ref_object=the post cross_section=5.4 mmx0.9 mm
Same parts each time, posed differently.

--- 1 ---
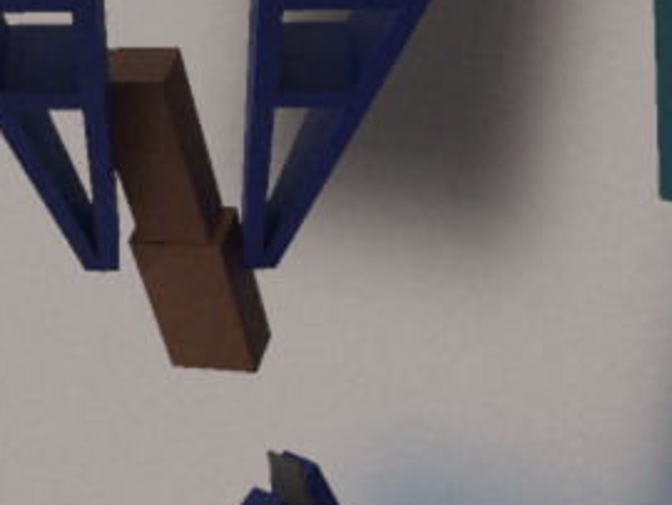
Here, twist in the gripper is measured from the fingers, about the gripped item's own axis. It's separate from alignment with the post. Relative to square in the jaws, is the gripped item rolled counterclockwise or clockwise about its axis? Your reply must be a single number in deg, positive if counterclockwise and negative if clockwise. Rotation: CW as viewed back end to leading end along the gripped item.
-19
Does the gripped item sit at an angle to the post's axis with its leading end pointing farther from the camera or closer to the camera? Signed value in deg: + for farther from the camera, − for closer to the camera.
-4
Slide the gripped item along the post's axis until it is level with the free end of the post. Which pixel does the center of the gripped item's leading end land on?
[248, 442]
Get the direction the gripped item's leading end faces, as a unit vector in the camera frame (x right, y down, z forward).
[0.23, 0.68, 0.69]

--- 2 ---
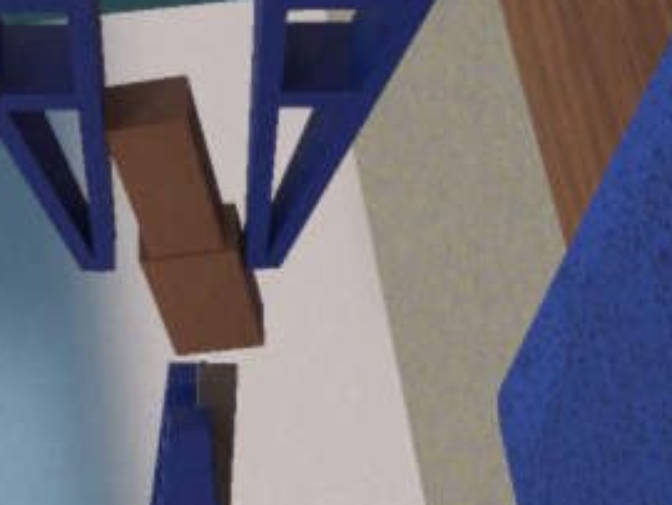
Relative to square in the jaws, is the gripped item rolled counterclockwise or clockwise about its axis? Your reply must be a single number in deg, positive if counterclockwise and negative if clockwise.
0
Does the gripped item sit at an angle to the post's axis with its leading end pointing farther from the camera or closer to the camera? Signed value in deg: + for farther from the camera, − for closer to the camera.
1
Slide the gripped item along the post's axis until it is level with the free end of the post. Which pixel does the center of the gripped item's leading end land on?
[218, 364]
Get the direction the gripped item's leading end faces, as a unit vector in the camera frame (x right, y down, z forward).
[0.19, 0.51, 0.84]

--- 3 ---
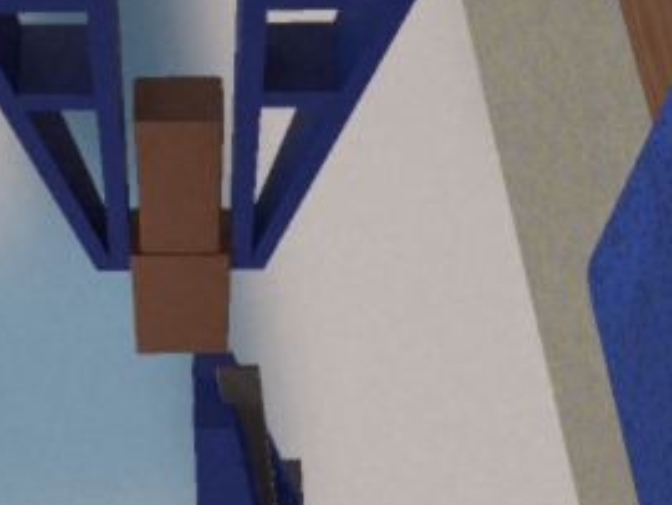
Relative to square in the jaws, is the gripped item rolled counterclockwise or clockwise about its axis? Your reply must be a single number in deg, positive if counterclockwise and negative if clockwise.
0
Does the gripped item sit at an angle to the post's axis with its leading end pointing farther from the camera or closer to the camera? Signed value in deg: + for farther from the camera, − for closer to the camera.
-6
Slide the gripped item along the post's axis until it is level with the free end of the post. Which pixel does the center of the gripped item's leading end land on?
[183, 338]
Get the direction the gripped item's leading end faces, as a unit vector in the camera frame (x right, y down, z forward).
[-0.01, 0.52, 0.85]

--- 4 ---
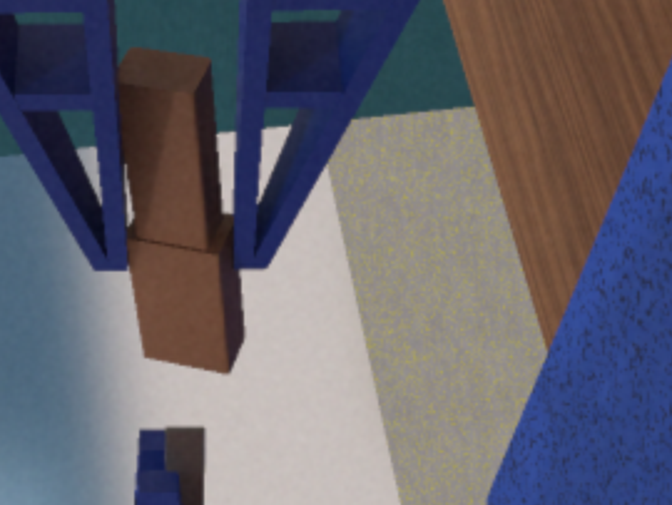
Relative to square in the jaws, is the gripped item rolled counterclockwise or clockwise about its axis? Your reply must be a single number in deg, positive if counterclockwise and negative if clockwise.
-20
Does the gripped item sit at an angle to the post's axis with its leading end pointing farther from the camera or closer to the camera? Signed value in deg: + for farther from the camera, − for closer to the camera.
-4
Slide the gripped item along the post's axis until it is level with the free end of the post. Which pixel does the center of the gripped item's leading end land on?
[194, 427]
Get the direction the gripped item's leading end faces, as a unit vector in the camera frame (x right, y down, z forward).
[0.07, 0.65, 0.76]

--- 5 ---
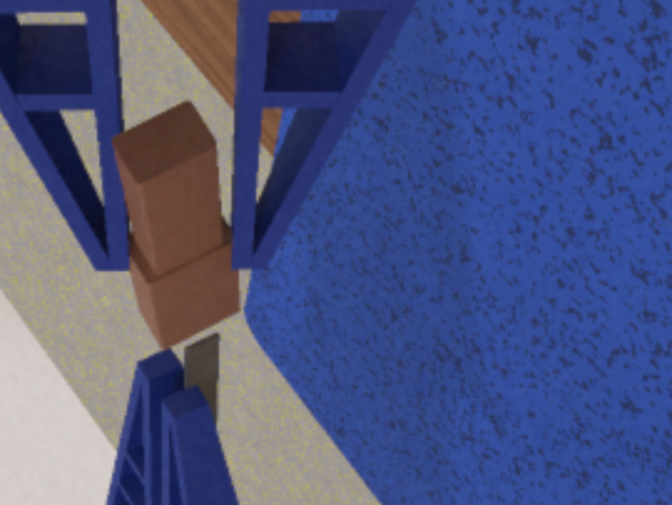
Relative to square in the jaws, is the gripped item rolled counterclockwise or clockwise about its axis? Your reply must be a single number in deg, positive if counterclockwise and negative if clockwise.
27
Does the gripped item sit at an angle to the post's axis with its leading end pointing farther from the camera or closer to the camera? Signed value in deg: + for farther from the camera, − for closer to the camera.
11
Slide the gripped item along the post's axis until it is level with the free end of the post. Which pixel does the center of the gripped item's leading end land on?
[190, 364]
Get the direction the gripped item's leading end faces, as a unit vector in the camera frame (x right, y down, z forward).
[0.05, 0.35, 0.94]

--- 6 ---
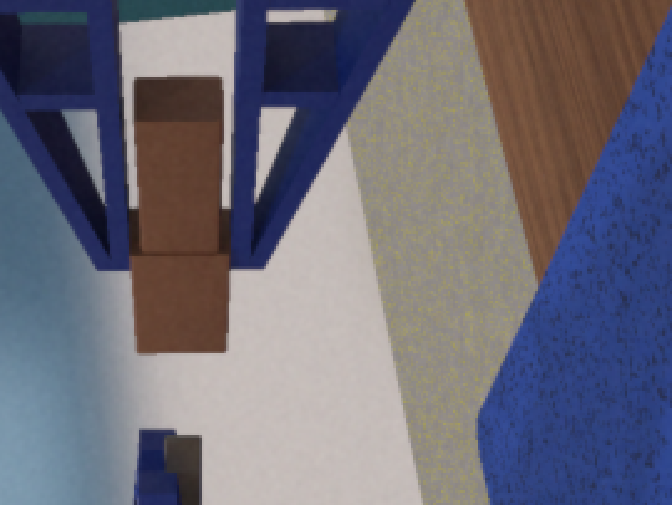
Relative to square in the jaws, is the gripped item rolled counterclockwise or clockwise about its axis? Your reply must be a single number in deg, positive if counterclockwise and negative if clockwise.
0
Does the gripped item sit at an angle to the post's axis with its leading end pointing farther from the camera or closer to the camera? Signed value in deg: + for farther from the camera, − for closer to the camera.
0
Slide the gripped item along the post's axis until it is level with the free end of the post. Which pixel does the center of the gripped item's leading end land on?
[183, 437]
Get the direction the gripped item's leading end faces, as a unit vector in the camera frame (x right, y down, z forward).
[-0.01, 0.52, 0.85]

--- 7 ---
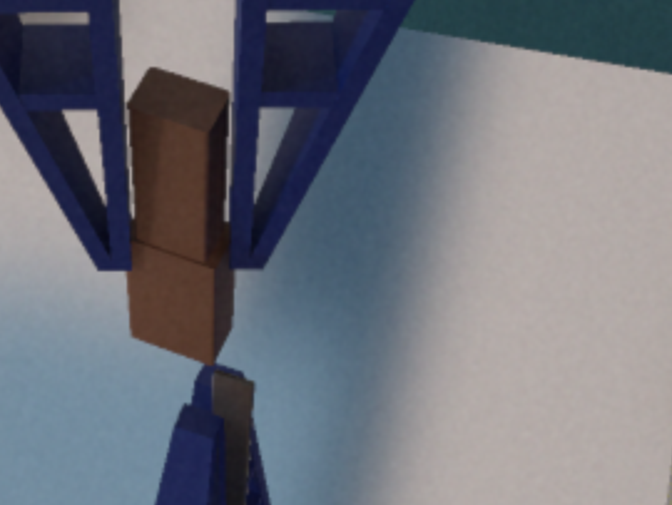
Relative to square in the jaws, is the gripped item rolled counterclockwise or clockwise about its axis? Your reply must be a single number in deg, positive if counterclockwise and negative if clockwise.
-24
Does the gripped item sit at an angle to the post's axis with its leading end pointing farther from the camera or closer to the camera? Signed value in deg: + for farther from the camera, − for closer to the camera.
0
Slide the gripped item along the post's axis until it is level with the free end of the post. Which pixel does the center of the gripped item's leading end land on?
[181, 332]
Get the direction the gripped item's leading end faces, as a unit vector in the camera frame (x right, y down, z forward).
[-0.01, 0.52, 0.85]
